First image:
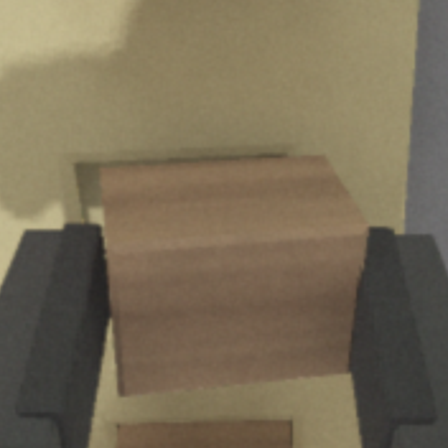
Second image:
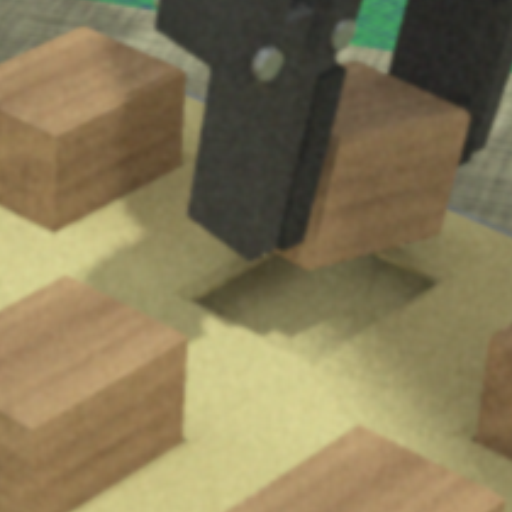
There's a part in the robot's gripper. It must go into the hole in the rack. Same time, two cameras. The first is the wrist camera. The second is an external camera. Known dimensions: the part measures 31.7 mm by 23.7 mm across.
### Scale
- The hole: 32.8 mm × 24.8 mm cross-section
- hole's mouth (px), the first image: (185, 231)
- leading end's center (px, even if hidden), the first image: (212, 231)
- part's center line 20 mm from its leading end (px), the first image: (237, 309)
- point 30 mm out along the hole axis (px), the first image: (170, 348)
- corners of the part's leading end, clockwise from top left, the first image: (106, 171), (315, 158), (305, 284), (115, 300)
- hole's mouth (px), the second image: (316, 285)
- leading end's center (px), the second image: (319, 225)
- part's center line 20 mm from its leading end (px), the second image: (346, 108)
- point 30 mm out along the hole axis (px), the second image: (331, 116)
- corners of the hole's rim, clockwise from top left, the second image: (188, 294), (319, 219), (442, 275), (313, 356)
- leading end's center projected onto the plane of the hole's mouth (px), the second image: (315, 264)
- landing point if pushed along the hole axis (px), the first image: (214, 208)
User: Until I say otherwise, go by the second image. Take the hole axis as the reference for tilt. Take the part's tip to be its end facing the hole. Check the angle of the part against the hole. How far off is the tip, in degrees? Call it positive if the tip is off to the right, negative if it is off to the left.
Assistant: -7°
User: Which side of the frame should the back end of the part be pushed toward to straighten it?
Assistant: Left
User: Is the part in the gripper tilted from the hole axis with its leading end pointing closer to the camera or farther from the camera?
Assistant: closer
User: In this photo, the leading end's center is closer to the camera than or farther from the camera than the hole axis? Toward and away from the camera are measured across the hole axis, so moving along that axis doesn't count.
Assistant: farther
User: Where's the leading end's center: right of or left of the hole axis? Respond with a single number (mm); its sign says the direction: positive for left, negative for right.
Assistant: +0.4
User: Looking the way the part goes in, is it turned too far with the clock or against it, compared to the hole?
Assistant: With it
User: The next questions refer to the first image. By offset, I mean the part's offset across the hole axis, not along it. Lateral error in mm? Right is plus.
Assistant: 4.1 mm
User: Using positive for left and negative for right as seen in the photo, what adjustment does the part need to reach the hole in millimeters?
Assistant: +4.1 mm
